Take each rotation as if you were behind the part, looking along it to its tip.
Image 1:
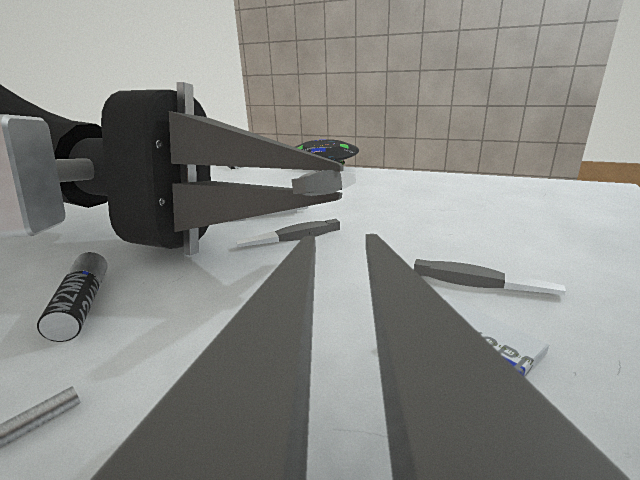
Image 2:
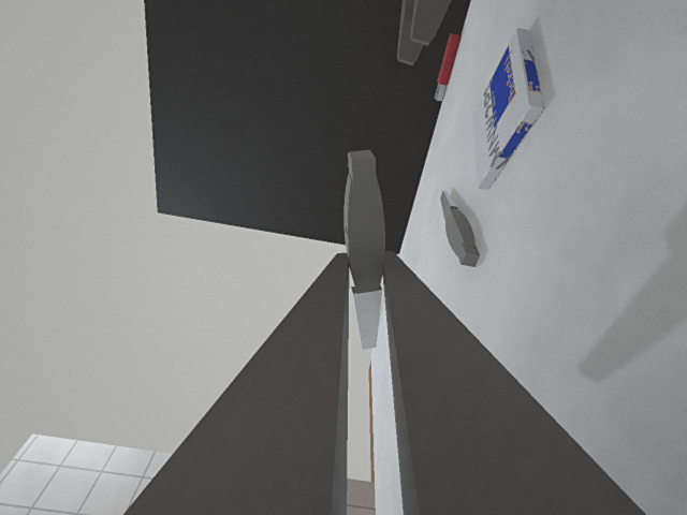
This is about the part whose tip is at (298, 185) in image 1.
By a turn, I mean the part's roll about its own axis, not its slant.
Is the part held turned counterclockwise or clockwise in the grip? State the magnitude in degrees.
Clockwise, 10 degrees
